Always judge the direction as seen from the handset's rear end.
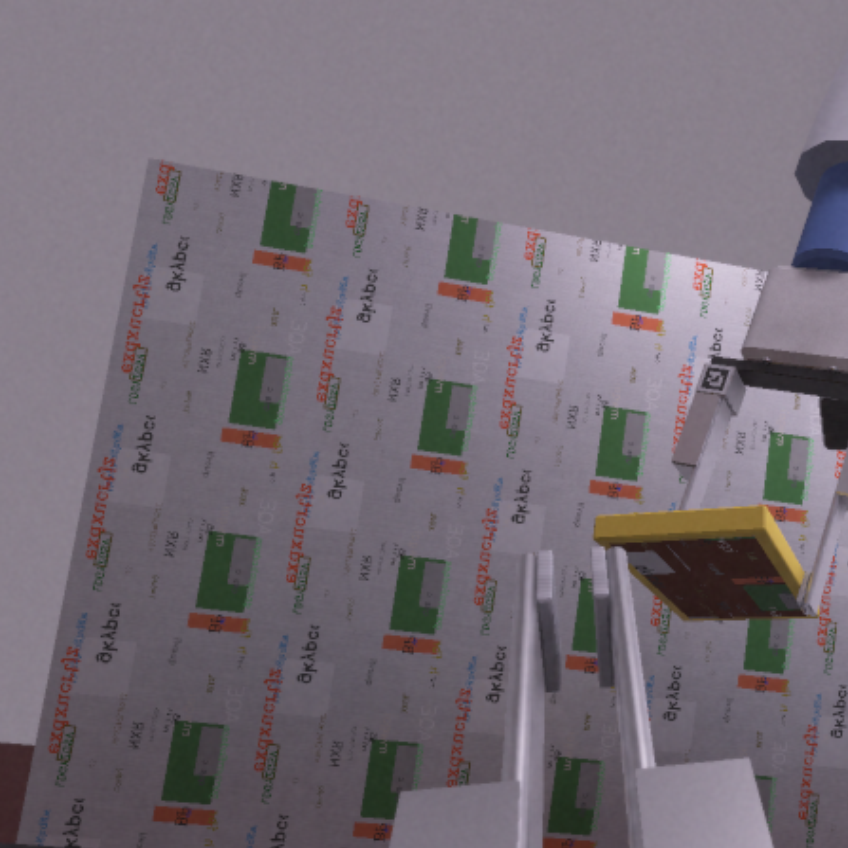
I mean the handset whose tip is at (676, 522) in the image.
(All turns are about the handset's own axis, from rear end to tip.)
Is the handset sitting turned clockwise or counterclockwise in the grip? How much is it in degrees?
clockwise, 15°
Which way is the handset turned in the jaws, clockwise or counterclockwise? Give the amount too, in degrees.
clockwise, 15°
